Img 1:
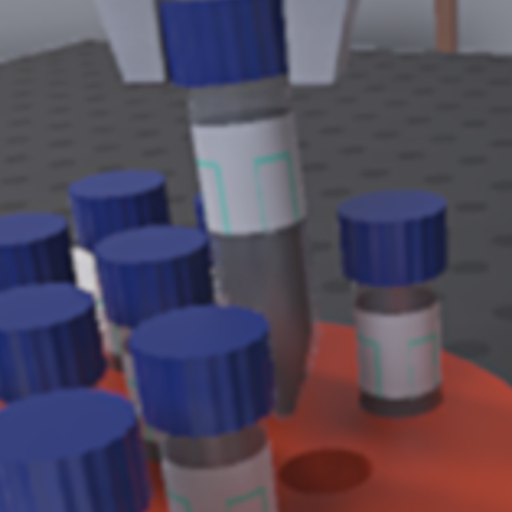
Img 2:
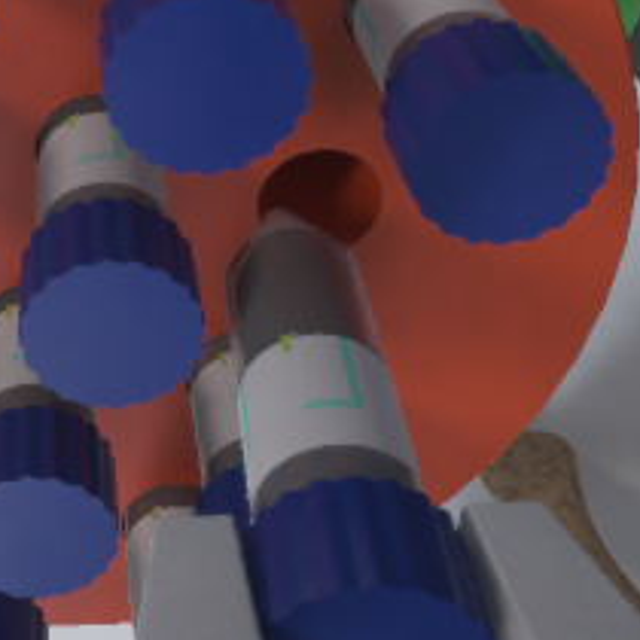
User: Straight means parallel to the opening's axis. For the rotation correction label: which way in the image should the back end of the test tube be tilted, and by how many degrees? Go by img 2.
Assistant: Right, 2°
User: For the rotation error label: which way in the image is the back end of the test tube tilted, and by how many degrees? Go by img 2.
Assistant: Left, 2°
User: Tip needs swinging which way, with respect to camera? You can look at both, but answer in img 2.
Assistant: Toward the camera.
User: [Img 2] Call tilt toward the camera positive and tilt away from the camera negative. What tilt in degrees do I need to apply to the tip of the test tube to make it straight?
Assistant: +4°
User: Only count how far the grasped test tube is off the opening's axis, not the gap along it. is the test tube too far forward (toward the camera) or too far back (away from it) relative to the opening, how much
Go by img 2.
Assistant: too far forward, 5.2 mm
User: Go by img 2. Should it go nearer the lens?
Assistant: No
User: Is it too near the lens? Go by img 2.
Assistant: Yes
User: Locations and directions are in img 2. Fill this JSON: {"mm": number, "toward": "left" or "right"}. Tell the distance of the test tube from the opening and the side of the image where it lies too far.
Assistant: {"mm": 5.8, "toward": "left"}
